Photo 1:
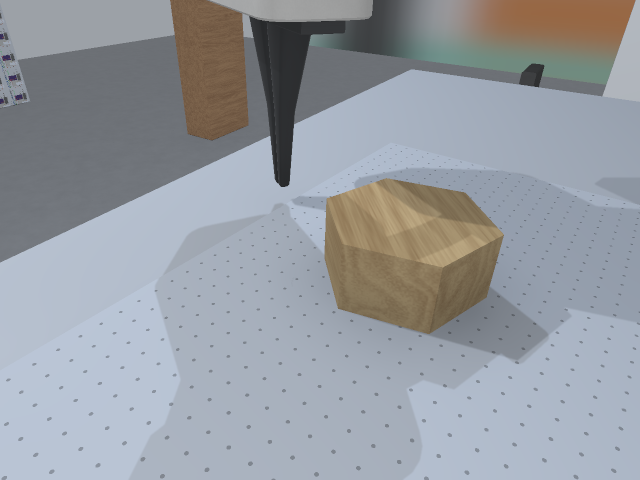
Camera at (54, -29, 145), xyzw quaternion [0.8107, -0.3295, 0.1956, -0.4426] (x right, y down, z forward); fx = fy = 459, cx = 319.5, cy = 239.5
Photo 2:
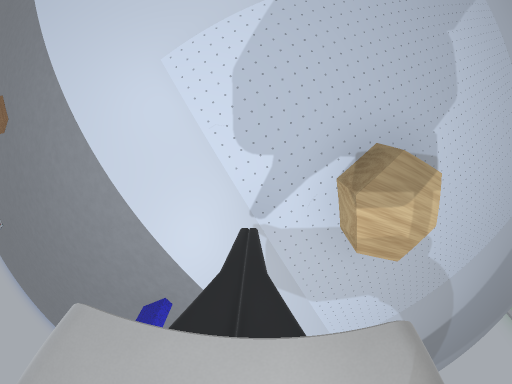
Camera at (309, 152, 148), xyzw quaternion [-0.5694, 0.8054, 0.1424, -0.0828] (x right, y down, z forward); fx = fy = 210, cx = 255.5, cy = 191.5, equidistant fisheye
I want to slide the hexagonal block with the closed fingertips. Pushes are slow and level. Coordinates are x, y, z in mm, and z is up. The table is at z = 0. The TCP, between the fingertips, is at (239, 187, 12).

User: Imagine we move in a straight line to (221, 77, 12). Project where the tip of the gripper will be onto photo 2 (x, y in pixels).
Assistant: (386, 205)

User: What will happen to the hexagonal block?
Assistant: It slides, and turns counterclockwise by about 10° (seen from above).

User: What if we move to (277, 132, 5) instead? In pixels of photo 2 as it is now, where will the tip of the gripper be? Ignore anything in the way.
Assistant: (304, 156)
